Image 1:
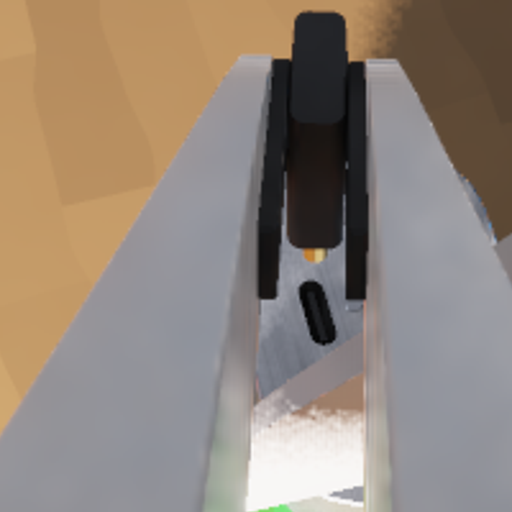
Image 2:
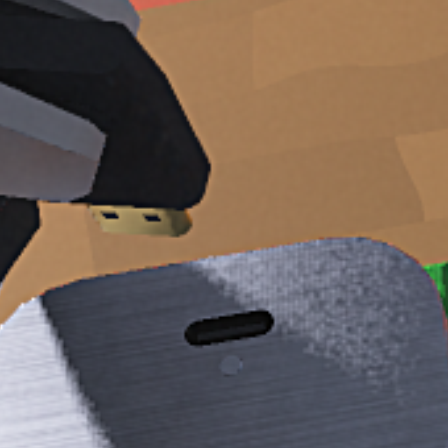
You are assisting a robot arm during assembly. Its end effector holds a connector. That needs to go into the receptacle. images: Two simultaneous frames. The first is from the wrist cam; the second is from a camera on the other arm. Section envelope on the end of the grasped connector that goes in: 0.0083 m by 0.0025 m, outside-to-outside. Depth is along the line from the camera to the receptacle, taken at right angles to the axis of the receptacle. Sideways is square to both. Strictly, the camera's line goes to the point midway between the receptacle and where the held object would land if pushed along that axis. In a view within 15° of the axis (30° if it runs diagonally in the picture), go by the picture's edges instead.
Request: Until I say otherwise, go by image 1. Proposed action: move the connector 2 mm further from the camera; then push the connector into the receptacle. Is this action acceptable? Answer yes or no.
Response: No. Roll the connector 15.3° anticlockwise, as seen from its top. Then make that move, and guide it straight in.
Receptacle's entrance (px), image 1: (317, 312)
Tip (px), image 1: (315, 230)
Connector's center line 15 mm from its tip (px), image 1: (317, 139)
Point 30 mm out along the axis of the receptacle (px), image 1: (320, 146)
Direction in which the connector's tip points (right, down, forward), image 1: [-0.09, 0.59, 0.80]
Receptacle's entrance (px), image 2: (229, 328)
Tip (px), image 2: (146, 223)
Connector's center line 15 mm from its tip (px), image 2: (87, 126)
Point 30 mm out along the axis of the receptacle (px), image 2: (130, 159)
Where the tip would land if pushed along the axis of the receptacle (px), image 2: (207, 323)
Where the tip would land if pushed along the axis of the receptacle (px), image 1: (314, 329)

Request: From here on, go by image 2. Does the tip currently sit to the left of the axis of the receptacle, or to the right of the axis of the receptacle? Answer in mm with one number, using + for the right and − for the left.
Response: -2

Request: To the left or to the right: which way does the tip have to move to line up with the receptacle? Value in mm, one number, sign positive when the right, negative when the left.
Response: +2

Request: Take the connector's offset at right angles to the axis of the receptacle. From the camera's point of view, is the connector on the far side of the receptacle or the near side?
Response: The far side
